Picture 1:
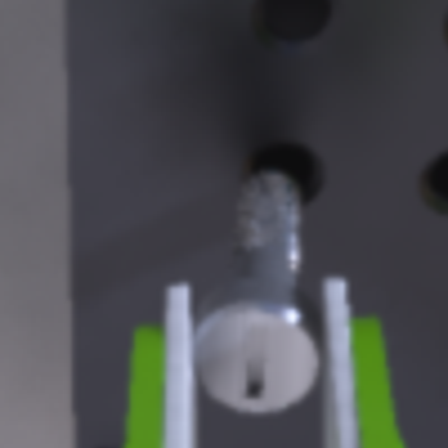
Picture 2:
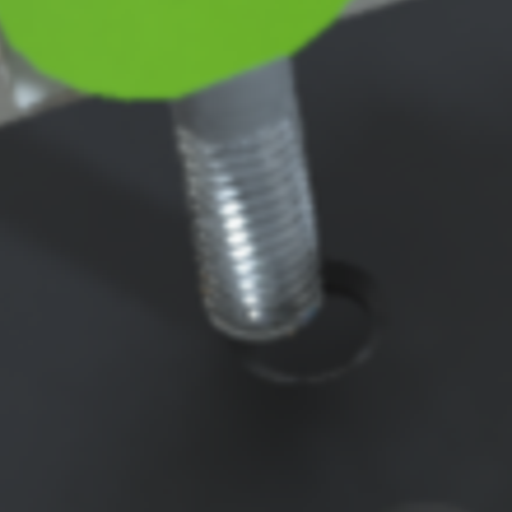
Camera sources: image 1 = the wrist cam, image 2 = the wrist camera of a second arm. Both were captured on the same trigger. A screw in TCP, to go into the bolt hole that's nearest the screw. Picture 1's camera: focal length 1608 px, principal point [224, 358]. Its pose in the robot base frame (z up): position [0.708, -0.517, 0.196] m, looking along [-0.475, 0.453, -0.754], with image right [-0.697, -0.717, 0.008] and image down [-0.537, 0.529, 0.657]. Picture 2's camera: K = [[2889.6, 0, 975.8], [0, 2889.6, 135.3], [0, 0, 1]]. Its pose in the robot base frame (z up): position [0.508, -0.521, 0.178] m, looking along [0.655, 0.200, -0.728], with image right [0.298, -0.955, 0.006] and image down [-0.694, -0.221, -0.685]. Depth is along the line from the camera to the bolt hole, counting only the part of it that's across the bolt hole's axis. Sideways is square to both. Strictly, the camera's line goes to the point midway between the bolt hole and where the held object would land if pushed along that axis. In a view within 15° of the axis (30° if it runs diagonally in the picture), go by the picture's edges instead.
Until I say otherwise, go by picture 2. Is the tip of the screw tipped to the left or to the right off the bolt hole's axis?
left

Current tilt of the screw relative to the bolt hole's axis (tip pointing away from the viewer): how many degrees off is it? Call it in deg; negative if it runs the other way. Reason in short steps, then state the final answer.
Tip at [265, 302]
10 mm back along its center line: [248, 193]
If it were straight, that would be at [239, 204]
The difference has a component of 9.2 px away from the viewer
At about 10.9 px/mm, that's 9.2 / 10.9 = 0.8 mm
Its back end leans asin(0.8 / 10) = 5° that way, so its tip points toward the viewer
Final answer: -5

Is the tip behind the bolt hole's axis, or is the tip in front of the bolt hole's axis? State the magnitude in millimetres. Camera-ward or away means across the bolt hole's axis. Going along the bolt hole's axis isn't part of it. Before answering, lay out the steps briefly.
Picture 2: tip at [265, 302], bolt hole at [308, 319]
Picture 1: tip at [269, 197], bolt hole at [283, 176]
Let g be the gap along the axis, d the offset away from picture 2's camera, and s the offset to the right in picture 2
s ≈ -2.5 mm
In picture 2 it looks 1.9 mm out along the axis: 0.66 g + 0.75 d + 0.01 s = 1.9
In picture 1 it looks -1.9 mm across the axis (right is positive): -0.98 d + 0.22 s = -1.9
Solving: g = 1.4 mm, d = 1.4 mm
Final answer: 1.4 mm behind
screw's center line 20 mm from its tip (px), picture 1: [262, 282]
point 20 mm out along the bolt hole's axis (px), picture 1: [288, 271]
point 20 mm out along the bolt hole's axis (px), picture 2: [257, 119]
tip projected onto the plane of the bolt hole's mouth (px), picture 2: [268, 315]
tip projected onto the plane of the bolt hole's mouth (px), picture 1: [269, 191]

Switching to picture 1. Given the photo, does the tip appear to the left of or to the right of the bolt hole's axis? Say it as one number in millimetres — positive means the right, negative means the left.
-1.8

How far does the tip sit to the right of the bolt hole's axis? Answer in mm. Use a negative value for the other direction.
-1.8
